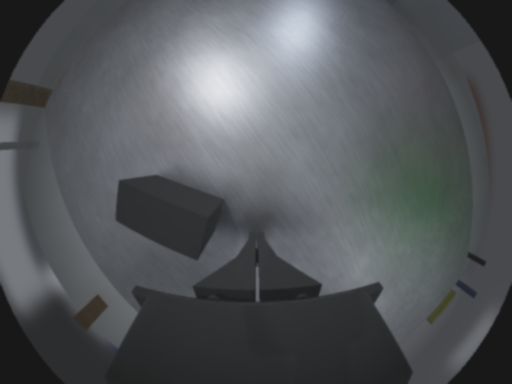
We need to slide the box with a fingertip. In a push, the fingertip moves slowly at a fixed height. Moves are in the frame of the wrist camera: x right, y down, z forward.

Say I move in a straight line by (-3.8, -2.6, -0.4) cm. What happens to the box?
It slides, and turns counterclockwise by about 15° (seen from above).

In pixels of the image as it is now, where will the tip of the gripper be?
(204, 206)

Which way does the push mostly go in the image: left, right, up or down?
left

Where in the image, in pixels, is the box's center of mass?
(171, 209)

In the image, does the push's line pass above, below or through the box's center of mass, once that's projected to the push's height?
Above it

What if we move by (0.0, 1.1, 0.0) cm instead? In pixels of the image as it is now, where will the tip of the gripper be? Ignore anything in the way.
(257, 255)
